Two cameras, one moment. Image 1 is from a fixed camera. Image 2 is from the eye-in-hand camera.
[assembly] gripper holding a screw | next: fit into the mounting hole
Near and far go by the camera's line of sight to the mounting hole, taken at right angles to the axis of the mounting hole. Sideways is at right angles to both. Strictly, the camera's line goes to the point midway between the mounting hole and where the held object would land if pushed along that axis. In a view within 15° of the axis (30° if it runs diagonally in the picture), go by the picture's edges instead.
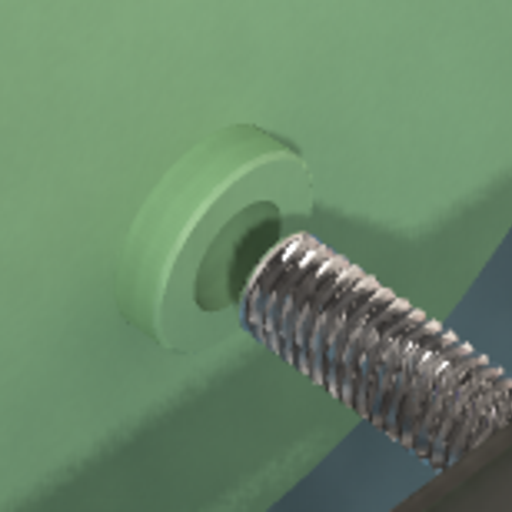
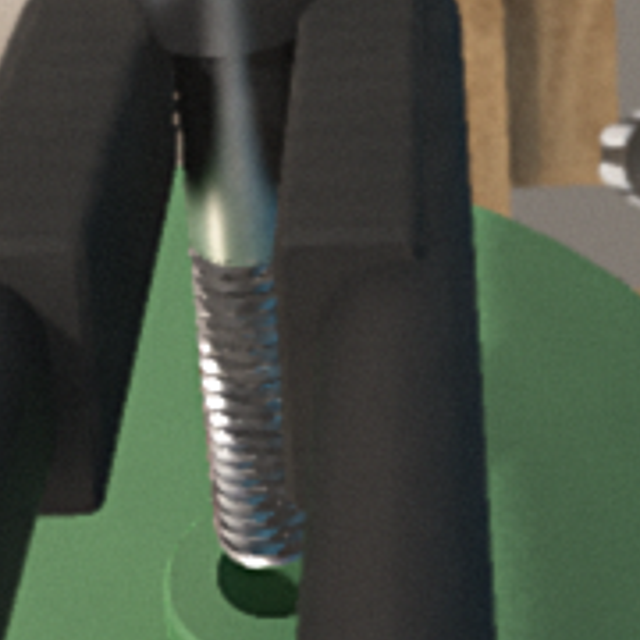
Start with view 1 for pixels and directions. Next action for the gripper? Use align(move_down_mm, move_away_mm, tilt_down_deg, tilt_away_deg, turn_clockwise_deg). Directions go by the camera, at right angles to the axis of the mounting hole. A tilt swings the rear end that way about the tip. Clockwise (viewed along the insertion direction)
align(0.1, 0.1, 0, 0, 0)
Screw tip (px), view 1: [274, 280]
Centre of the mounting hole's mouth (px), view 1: [237, 256]
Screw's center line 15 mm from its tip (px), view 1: [449, 405]
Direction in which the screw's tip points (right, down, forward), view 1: [-0.67, -0.42, 0.61]
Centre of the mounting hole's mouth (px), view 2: [280, 566]
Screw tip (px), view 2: [274, 524]
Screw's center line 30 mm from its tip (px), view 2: [241, 122]
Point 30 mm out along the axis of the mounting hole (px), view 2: [248, 167]
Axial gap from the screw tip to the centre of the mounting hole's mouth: 3.2 mm
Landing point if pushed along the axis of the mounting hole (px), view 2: [278, 565]
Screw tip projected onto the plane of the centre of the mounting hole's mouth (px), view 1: [238, 254]

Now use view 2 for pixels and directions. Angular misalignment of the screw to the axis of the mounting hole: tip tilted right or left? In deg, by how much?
0°
